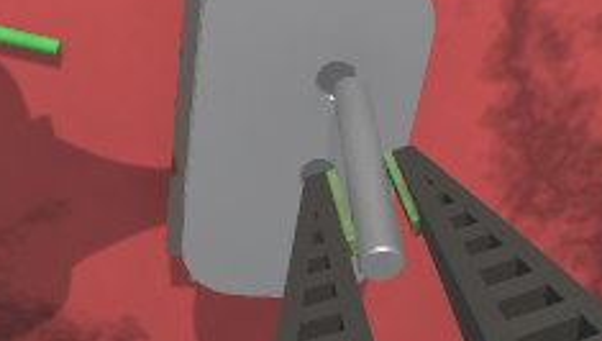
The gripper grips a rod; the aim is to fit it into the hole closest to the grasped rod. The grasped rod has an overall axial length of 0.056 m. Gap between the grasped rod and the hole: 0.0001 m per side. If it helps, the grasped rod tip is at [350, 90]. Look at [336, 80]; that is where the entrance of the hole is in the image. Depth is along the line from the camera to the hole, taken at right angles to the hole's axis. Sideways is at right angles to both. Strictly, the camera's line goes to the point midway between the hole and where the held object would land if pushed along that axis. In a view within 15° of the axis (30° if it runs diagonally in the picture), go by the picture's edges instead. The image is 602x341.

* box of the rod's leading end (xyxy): [334, 77, 366, 104]
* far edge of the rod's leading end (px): [355, 103]
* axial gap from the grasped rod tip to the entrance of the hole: 6 mm
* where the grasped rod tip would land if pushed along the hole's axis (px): [346, 79]
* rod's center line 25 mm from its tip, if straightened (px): [372, 145]

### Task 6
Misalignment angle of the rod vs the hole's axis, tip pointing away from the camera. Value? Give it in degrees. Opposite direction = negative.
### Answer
-4.6

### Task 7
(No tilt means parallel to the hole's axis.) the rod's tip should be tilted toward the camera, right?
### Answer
no

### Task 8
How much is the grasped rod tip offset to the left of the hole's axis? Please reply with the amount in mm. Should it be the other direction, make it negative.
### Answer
-2

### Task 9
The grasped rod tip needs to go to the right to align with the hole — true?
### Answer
no
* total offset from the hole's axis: 2 mm
